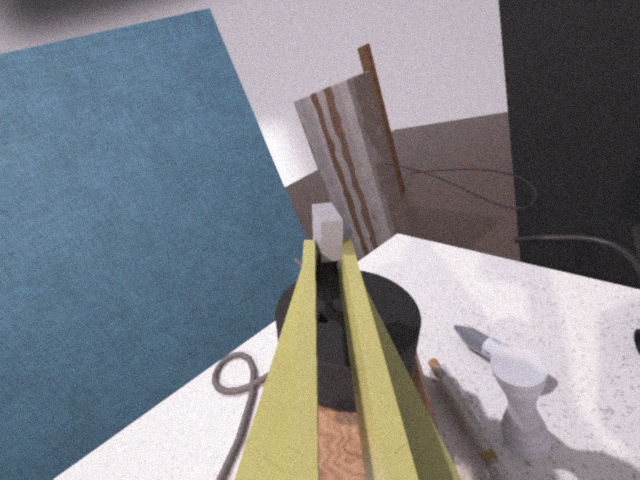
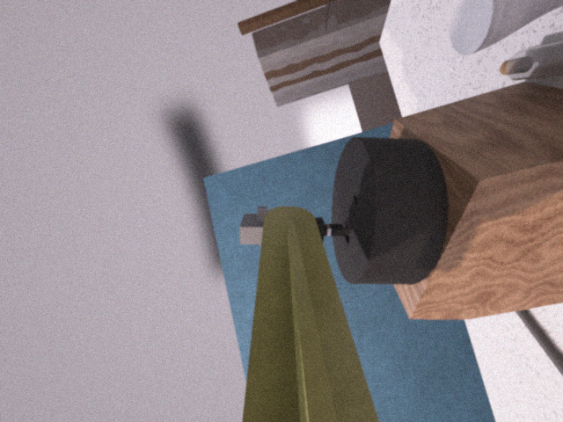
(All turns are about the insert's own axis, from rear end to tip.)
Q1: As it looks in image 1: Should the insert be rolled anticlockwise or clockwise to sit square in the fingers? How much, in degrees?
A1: 10° clockwise
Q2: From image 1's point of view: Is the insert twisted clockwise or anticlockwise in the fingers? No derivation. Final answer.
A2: anticlockwise
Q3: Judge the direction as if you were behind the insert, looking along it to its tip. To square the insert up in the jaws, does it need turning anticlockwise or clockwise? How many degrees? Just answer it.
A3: 10° clockwise
